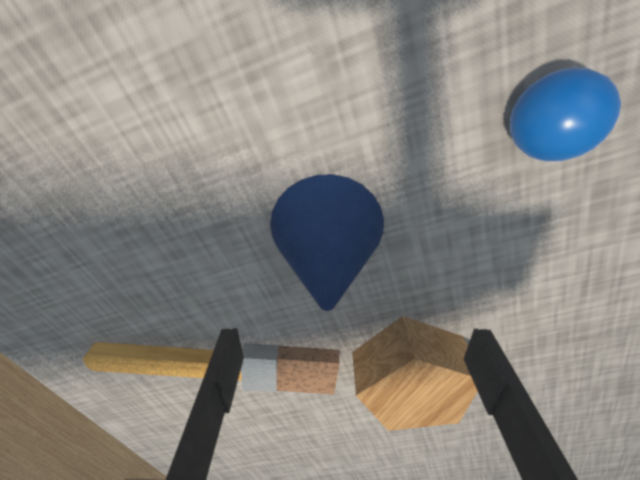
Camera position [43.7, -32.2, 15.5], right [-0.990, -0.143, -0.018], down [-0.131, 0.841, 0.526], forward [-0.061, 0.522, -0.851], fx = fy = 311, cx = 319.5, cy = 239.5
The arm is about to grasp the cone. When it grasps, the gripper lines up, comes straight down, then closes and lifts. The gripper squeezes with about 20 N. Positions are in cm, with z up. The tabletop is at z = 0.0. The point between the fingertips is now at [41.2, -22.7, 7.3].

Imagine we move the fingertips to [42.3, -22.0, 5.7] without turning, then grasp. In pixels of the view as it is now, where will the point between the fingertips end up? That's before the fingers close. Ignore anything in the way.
[322, 320]

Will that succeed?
No

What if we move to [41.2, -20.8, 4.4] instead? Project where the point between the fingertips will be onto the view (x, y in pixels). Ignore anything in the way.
[341, 320]

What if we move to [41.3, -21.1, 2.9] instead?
[339, 296]
